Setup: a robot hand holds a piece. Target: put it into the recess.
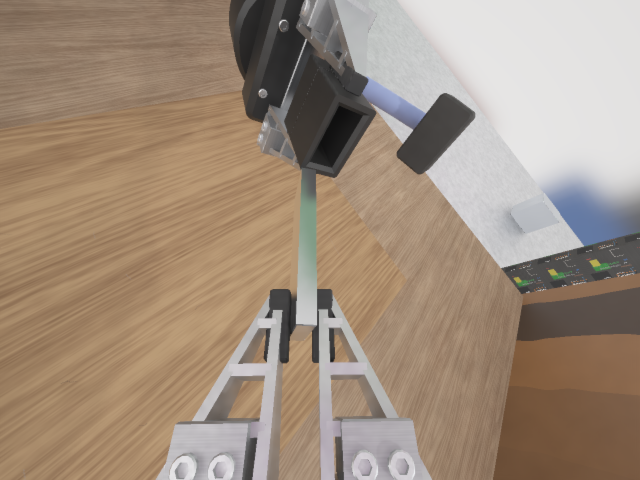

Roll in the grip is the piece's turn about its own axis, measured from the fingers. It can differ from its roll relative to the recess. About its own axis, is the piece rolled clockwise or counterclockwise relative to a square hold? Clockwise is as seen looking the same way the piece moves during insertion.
clockwise
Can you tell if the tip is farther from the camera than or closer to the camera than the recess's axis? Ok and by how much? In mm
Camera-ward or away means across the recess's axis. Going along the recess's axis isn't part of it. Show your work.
Tip at (304,185), recess at (336,142)
Gap along the axis ≈ 1.9 mm
Pushed straight in, it lands at (303,182)
Its miss has a component of 23.2 px farther from the camera
Scale that way ≈ 1.77 px/mm
Offset = 23.2 / 1.77 = 13.1 mm
=> farther, 13.1 mm
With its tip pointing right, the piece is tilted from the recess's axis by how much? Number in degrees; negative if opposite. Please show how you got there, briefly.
Tip at (304,185)
50 mm back along its center line: (301,284)
If it were straight, that would be at (336,277)
The difference has a component of 34.5 px left
At about 2.73 px/mm, that's 34.5 / 2.73 = 12.6 mm
Its rear end leans asin(12.6 / 50) = 15° that way, so its tip points right
=> 15
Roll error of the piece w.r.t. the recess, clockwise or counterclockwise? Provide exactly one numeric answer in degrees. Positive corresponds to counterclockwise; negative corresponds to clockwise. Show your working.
Across its tip, its midline runs from (297,184) to (311,186)
Matched to the recess, that would run from (298,182) to (310,187)
So it's rolled about 15° counterclockwise
=> 15
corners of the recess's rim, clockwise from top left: (340,107), (364,117), (332,170), (310,164)
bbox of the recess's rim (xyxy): [310, 107, 364, 170]
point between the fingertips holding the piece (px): (301,292)
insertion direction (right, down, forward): [-0.26, -0.78, 0.57]
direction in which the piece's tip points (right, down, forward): [-0.01, -0.84, 0.54]
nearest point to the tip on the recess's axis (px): (337,144)
